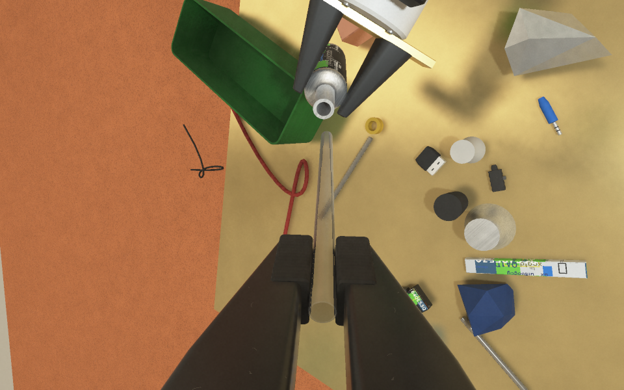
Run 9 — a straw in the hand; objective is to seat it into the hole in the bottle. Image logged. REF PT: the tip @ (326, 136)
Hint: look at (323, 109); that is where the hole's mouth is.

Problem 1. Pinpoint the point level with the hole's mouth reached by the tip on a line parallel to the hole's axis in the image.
(328, 110)
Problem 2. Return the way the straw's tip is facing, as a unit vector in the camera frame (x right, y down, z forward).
[0.04, -0.43, 0.90]
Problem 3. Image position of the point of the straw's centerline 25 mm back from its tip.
(326, 150)
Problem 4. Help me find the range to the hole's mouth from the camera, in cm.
25.5 cm
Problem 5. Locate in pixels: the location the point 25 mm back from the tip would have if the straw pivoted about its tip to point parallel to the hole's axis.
(325, 156)
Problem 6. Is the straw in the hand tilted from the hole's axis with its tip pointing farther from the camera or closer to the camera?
farther
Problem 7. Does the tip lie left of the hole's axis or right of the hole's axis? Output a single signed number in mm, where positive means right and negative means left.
3.3
